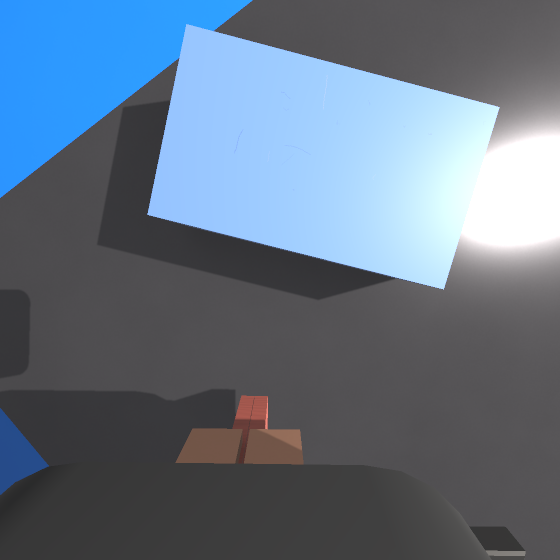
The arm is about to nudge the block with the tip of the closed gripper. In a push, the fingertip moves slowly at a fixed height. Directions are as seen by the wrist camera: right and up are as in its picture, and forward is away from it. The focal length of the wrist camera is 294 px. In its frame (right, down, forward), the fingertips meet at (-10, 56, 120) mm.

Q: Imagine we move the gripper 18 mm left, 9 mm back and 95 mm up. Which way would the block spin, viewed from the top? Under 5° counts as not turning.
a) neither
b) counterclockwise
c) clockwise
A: c

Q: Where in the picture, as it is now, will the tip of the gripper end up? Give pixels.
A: (204, 176)

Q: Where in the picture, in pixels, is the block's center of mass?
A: (313, 177)

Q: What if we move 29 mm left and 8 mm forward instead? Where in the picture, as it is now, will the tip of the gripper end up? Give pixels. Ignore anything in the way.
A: (190, 408)
